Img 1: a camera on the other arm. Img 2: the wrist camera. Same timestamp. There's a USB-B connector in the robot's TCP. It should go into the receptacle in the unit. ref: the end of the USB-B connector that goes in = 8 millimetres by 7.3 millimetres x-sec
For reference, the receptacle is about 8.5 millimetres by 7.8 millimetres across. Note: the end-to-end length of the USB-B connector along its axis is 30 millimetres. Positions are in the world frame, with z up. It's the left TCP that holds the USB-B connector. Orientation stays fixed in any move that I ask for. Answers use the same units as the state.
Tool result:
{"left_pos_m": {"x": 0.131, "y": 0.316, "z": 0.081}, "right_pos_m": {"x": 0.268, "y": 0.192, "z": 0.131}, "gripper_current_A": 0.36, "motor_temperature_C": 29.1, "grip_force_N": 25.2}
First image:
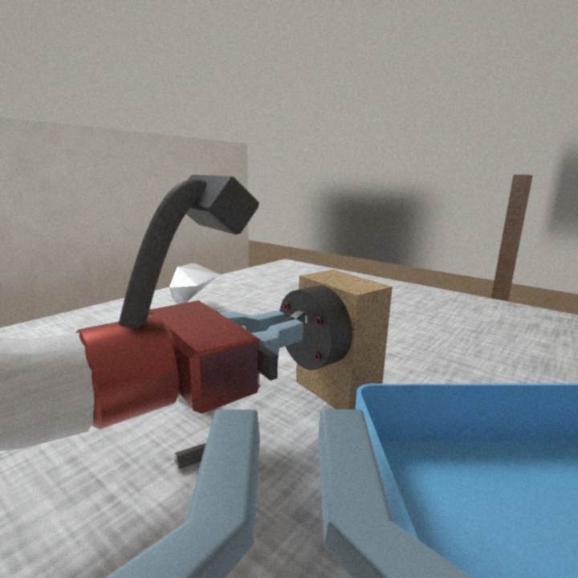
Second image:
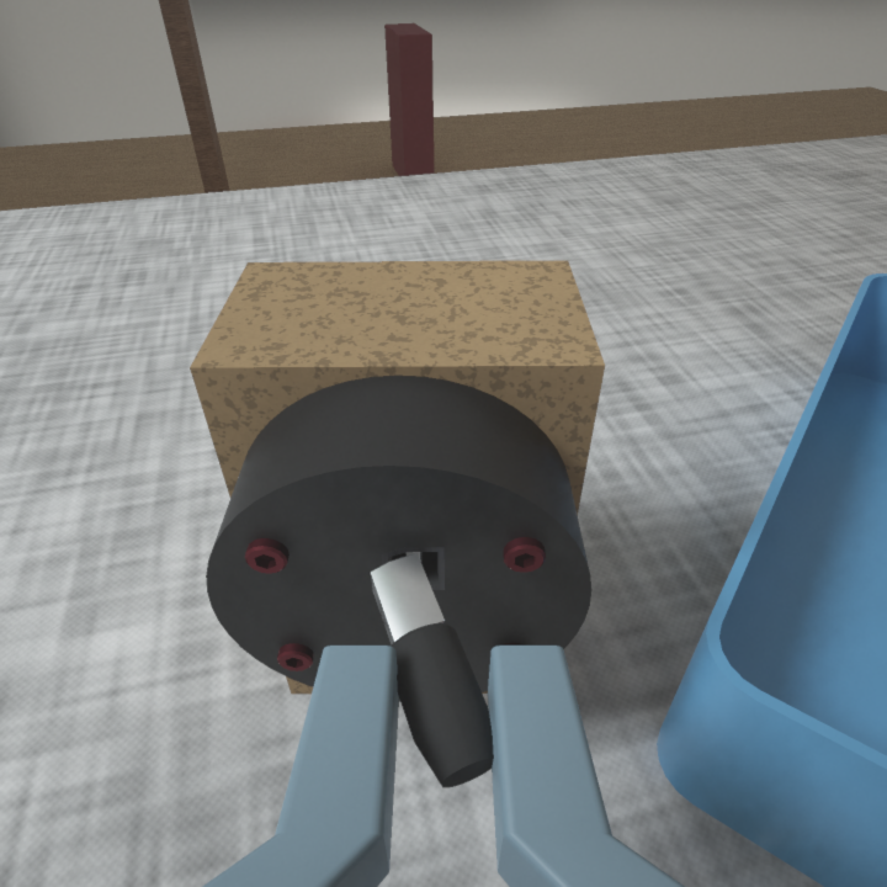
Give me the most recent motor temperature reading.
29.1 C
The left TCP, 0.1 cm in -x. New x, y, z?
{"x": 0.130, "y": 0.316, "z": 0.081}
